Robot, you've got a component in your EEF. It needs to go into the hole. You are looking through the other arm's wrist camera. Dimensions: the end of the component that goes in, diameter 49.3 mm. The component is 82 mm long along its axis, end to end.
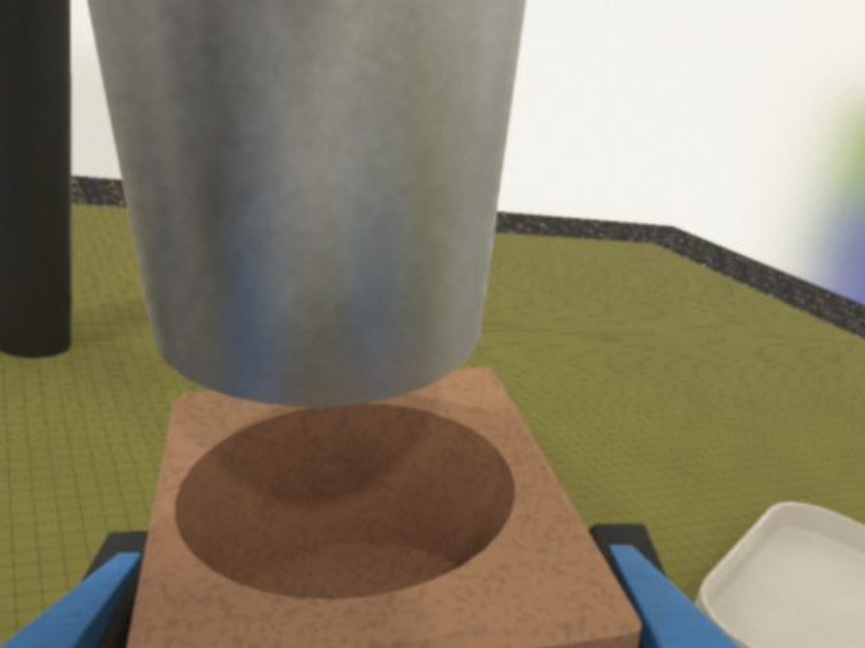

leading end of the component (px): [320, 316]
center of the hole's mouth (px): [347, 483]
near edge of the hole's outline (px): [357, 597]
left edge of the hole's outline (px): [176, 497]
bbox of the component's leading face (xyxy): [152, 252, 479, 407]
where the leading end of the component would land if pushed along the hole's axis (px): [330, 455]
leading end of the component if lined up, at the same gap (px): [339, 338]

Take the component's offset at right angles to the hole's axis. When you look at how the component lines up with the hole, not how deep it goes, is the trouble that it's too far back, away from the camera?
Yes

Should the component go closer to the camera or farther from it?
Closer

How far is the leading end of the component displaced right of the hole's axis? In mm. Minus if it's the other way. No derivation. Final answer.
-2.5

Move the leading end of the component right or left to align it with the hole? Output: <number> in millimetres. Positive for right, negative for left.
+2.5

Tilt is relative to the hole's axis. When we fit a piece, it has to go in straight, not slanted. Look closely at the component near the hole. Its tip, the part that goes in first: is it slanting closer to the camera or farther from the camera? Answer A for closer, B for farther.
B

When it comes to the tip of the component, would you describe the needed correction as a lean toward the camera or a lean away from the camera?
Toward

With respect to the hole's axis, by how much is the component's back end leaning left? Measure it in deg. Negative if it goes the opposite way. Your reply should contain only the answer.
-2.4

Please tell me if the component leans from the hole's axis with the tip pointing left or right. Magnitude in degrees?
left, 2.4°
